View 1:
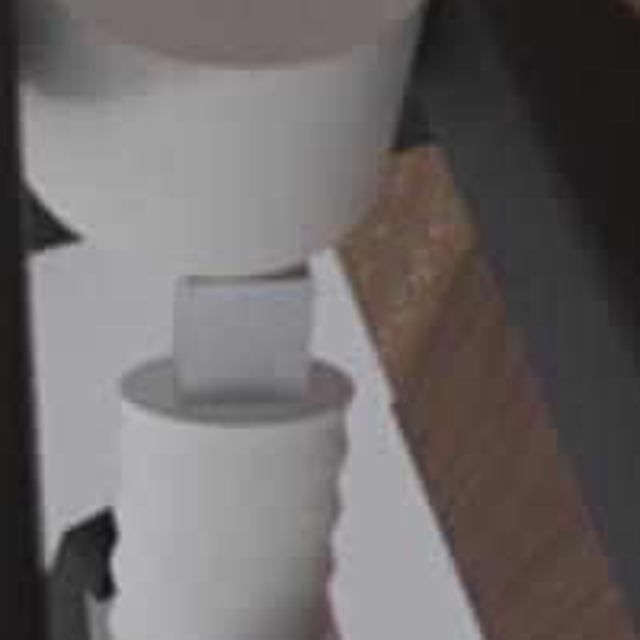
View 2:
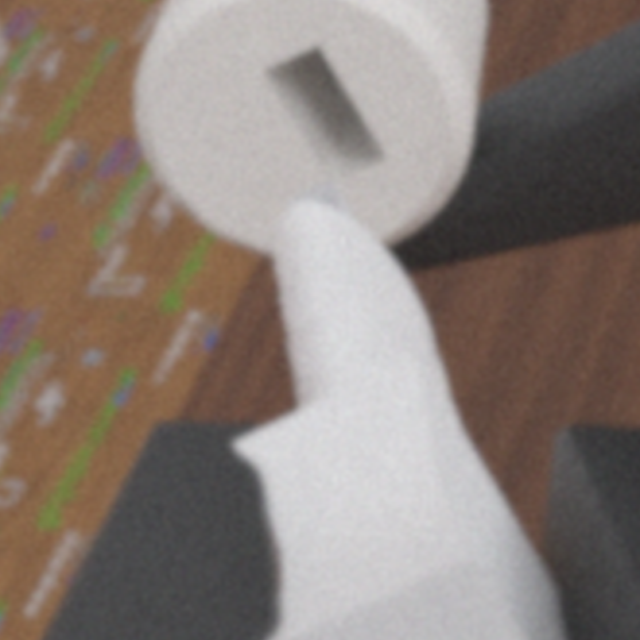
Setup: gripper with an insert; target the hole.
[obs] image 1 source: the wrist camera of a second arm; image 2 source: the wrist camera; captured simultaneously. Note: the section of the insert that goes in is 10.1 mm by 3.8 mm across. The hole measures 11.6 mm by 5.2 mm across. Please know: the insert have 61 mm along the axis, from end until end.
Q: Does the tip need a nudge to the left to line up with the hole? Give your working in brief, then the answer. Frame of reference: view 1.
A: Tip at (246, 265), hole at (197, 158)
Gap along the axis ≈ 12.3 mm
Pushed straight in, it lands at (263, 161)
Its miss has a component of 66.3 px to the right
Scale that way ≈ 14.0 px/mm
Offset = 66.3 / 14.0 = 4.7 mm
So: yes
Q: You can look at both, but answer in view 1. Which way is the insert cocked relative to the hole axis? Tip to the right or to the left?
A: left
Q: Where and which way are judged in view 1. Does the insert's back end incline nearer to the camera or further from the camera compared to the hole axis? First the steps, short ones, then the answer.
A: Tip at (246, 265)
30 mm back along its center line: (224, 550)
If it were straight, that would be at (211, 474)
The difference has a component of 76.5 px nearer to the camera
At about 11.05 px/mm, that's 76.5 / 11.05 = 6.9 mm
Its back end leans asin(6.9 / 30) = 13° that way, so its tip points further from the camera
So: nearer
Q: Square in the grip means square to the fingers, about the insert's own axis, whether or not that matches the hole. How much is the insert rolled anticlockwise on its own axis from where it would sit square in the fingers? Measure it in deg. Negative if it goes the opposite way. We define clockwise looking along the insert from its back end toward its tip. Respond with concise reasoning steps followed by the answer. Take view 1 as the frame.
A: Across its tip, its midline runs from (184, 266) to (308, 264)
Square in the fingers, that would run from (197, 288) to (293, 243)
So it's rolled about 31° anticlockwise
So: 31
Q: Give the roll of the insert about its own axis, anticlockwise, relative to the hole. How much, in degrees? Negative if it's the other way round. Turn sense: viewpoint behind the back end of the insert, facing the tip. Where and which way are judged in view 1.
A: -1
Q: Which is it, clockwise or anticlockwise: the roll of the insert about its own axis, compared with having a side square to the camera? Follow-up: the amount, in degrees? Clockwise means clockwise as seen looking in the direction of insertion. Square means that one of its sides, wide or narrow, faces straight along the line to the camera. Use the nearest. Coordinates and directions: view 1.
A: 13 degrees clockwise
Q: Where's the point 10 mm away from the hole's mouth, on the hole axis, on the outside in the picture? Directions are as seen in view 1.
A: (186, 243)
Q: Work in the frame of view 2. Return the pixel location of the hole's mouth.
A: (325, 115)
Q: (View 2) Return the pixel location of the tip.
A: (339, 239)
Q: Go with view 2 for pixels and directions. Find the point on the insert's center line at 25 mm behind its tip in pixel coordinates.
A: (378, 401)
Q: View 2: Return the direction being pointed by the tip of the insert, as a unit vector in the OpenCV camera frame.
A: [0.03, -0.42, 0.91]
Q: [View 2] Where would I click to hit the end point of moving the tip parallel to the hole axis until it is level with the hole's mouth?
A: (356, 160)
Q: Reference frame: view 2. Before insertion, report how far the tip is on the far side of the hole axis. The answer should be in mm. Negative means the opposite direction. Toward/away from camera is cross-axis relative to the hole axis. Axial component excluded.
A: 3.5
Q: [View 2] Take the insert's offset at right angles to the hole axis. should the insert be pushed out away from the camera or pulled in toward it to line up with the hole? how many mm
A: pulled in toward the camera, 3.5 mm
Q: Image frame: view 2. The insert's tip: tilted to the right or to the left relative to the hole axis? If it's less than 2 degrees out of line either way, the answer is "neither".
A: left
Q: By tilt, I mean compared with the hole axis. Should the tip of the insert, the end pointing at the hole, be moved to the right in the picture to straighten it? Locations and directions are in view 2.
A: Yes
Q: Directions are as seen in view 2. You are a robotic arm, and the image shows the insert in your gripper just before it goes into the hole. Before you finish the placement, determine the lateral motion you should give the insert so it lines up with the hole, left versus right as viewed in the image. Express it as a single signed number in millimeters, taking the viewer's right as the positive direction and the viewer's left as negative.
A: -3.3 mm
